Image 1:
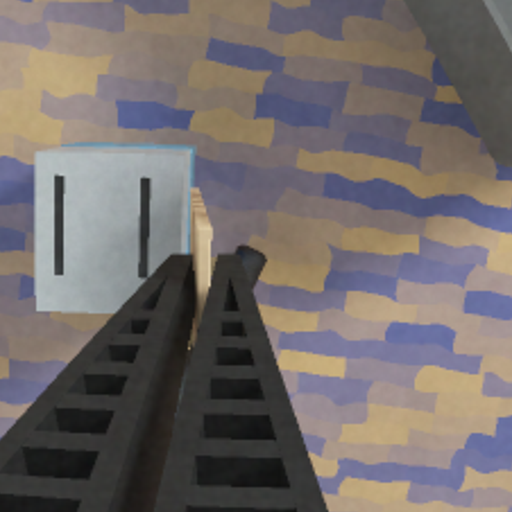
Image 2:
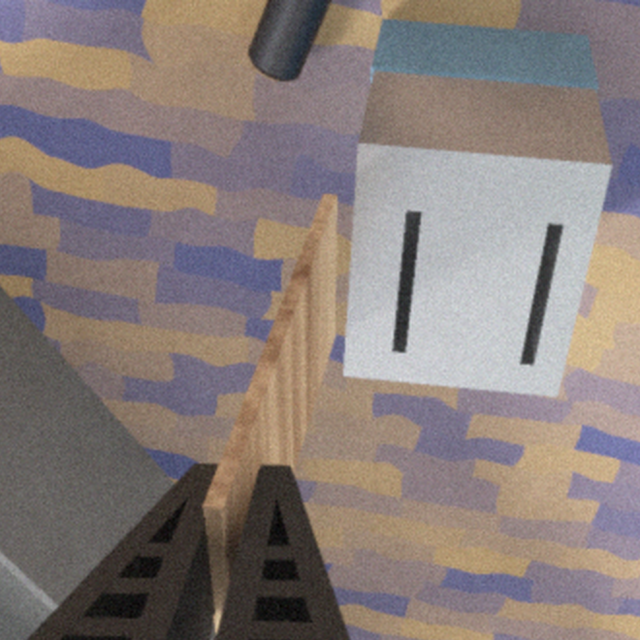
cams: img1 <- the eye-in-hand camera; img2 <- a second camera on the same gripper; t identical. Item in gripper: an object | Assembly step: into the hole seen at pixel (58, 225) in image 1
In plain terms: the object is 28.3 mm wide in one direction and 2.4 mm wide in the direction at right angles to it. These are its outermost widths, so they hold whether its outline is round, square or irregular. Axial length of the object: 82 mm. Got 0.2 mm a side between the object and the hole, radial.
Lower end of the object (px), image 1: (194, 238)
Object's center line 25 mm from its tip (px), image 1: (196, 253)
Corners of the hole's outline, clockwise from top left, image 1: (54, 175), (64, 175), (63, 275), (54, 274)
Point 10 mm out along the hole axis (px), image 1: (50, 231)
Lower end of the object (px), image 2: (329, 268)
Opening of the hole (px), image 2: (540, 298)
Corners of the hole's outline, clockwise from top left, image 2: (548, 223), (564, 224), (534, 365), (519, 364)
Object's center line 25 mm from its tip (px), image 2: (304, 343)
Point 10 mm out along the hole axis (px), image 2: (543, 327)
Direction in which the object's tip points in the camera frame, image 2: [0.17, -0.69, 0.71]
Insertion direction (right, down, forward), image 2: [0.11, -0.68, 0.72]
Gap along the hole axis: 0.4 mm
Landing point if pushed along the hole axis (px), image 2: (329, 267)
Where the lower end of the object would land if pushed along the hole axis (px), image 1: (194, 238)
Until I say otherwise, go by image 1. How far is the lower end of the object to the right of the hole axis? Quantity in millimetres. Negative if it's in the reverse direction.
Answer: 38.4
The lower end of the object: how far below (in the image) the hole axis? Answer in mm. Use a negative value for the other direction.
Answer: 4.4
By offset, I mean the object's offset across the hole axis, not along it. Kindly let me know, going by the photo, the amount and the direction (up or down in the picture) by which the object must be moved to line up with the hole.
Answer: Up, 4.4 mm
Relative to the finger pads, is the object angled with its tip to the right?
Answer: No
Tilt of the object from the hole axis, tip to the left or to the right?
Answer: Left
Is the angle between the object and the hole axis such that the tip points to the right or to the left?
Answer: Left
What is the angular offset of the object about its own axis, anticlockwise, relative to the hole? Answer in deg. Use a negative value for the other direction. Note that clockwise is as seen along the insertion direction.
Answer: 1.9
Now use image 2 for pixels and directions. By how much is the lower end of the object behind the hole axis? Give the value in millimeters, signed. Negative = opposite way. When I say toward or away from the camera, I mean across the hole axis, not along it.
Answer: -4.3
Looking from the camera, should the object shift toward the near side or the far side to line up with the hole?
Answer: Far side
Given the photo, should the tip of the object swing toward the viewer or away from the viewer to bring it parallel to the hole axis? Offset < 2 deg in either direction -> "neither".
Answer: neither
